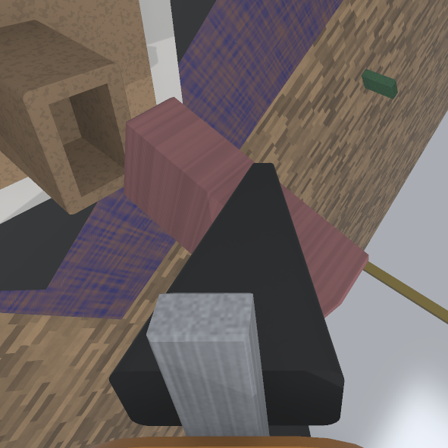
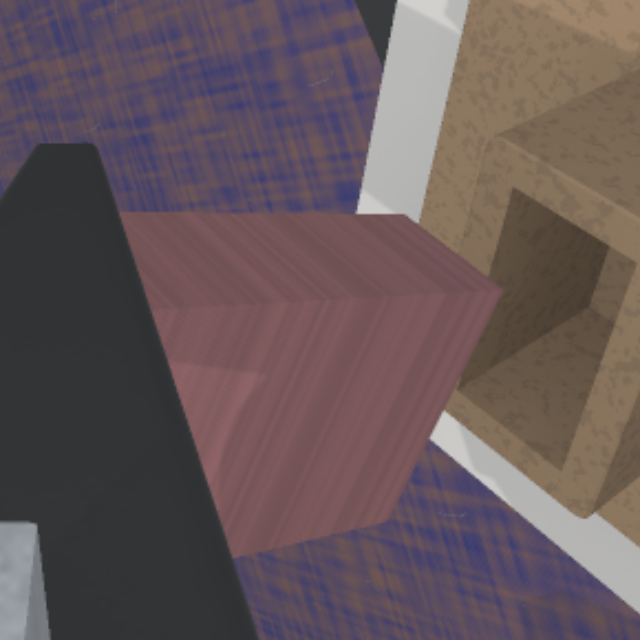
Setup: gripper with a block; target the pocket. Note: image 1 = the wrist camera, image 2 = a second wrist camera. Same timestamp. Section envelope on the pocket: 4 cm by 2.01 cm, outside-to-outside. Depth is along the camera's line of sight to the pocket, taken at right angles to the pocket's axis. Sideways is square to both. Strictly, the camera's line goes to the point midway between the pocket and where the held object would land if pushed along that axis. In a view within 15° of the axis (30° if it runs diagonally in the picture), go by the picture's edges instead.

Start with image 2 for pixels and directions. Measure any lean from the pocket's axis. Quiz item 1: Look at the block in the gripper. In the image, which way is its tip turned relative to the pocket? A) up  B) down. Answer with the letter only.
B
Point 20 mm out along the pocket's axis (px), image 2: [447, 390]
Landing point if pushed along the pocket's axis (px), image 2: [486, 316]

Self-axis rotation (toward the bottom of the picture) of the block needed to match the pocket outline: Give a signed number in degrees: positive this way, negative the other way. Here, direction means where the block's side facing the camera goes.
0.7
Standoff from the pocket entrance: 19 mm
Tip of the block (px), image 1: [145, 146]
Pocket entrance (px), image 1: [93, 142]
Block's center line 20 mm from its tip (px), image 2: [301, 378]
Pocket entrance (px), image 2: [537, 333]
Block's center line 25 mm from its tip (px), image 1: [198, 191]

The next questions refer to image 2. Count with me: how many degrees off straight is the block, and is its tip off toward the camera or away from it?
14.3 degrees, away from the camera.

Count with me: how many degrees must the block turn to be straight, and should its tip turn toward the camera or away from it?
14.3 degrees, toward the camera.
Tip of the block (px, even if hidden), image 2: [400, 367]
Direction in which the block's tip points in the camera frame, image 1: [-0.77, -0.61, 0.16]
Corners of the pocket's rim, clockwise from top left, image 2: [513, 186], [637, 262], [561, 472], [456, 390]
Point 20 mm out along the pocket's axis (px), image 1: [126, 166]
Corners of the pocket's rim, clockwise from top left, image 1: [48, 104], [107, 83], [129, 171], [81, 197]

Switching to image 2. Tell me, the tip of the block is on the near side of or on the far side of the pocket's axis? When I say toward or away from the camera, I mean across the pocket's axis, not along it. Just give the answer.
Far side

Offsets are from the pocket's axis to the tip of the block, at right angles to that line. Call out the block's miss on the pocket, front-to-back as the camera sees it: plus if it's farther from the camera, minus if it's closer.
+7 mm
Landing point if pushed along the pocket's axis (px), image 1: [113, 125]

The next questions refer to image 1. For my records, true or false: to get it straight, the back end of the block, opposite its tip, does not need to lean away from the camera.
True
